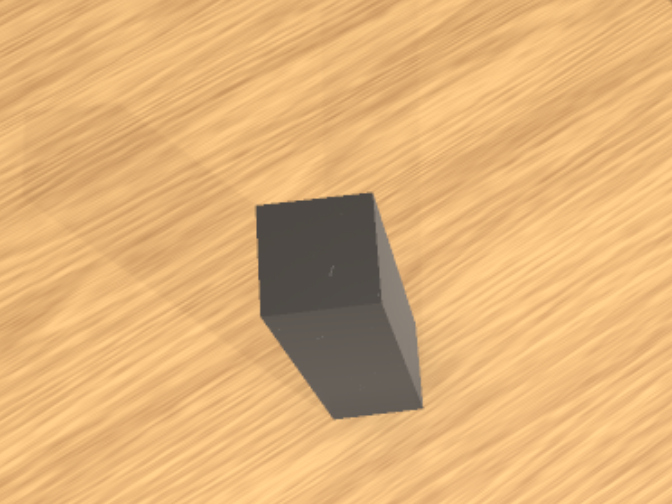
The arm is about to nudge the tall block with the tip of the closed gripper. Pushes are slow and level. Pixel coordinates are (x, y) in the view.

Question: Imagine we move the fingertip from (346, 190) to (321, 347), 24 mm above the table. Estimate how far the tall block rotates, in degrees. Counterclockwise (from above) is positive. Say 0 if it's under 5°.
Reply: 35
